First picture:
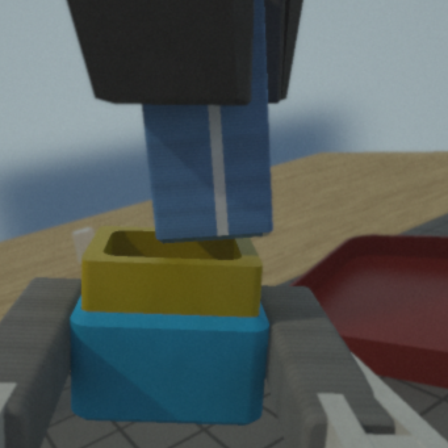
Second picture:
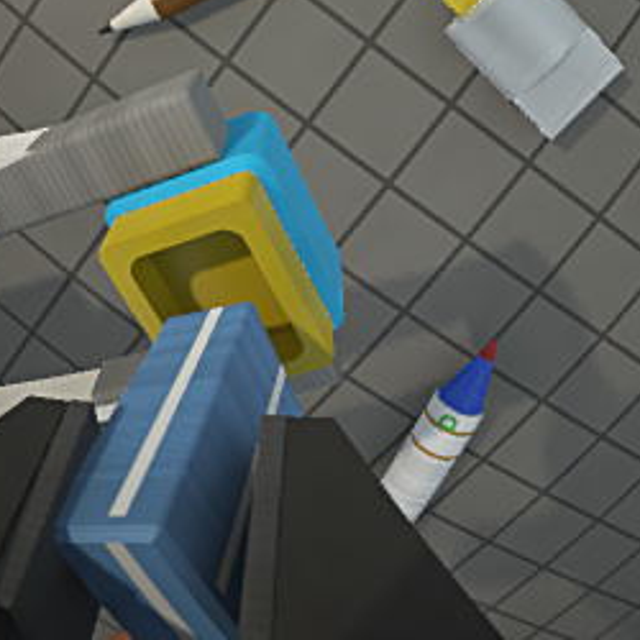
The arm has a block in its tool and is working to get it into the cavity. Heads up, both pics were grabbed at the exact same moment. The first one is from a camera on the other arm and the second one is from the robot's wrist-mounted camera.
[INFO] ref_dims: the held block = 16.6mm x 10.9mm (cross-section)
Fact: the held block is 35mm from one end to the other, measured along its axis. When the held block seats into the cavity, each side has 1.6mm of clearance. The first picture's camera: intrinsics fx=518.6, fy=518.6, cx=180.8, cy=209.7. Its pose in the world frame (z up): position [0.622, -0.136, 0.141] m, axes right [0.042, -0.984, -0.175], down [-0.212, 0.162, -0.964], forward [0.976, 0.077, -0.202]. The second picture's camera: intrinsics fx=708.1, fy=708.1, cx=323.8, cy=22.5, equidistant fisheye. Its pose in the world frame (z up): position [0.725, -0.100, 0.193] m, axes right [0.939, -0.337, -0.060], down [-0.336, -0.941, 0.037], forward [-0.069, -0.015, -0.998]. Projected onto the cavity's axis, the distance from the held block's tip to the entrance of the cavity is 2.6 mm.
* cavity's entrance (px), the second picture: (218, 311)
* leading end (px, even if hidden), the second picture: (237, 364)
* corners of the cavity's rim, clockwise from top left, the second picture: (122, 262), (235, 223), (310, 355), (203, 385)
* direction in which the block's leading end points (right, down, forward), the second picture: [0.11, -0.15, 0.98]
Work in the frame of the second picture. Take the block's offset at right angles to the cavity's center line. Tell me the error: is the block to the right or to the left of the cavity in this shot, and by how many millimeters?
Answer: To the right, 3.1 millimeters
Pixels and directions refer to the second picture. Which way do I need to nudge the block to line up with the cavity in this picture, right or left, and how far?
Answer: Left, 3.1 mm
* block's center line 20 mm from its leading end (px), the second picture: (191, 482)
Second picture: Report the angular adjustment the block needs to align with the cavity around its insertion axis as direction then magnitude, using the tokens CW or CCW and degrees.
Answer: CCW 3
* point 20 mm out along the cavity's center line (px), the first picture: (178, 110)
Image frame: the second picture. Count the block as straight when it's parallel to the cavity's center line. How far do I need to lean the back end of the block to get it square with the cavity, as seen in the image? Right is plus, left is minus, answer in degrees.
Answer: 8°
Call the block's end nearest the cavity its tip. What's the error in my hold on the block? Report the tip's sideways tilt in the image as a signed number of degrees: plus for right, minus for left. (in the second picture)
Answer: 8°
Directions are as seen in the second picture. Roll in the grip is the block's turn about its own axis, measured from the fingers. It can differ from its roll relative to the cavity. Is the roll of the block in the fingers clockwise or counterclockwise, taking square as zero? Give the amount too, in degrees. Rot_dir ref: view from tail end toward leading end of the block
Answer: 19° counterclockwise
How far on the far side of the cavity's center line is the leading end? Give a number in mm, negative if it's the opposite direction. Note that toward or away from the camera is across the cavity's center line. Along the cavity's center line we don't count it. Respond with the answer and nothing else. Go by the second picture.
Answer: +5.3
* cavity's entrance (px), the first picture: (173, 243)
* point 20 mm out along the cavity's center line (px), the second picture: (194, 437)
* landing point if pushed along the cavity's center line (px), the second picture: (239, 350)
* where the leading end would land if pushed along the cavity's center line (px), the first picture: (213, 246)
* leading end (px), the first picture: (214, 229)
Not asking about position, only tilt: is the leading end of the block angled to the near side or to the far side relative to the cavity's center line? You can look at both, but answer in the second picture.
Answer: far side
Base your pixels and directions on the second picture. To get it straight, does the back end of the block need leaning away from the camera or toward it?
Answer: Away from the camera
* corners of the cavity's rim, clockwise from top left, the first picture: (113, 229), (233, 234), (243, 260), (100, 255)
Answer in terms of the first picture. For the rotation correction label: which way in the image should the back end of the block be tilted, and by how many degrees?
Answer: Right, 7°
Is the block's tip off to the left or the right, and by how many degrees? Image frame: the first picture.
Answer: The right, 7°
